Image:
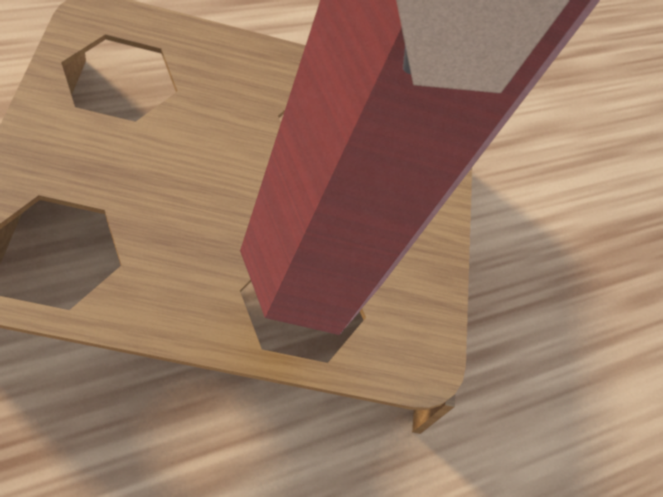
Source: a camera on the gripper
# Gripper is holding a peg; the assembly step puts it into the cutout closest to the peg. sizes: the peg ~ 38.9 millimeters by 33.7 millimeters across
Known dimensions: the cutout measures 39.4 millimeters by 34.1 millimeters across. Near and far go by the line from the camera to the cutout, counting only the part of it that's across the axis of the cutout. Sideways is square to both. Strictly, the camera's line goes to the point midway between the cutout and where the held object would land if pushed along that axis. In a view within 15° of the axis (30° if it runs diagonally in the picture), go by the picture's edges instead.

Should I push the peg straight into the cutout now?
Not yet. Swing the peg's top 3° left, pivoting on its tip. Shift the peg 1.9 mm right and 4.2 mm to the far side. Then guide it straight in.

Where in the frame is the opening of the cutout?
[303, 304]

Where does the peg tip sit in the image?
[310, 270]

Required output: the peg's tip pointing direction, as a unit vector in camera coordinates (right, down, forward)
[-0.25, 0.45, 0.85]

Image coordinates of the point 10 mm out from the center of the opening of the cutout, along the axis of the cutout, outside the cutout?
[309, 289]

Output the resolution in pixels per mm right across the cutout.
3.3

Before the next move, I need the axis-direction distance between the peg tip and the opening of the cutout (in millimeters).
28.3

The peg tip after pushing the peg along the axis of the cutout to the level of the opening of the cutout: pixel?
[292, 313]

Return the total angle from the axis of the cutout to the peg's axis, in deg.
3
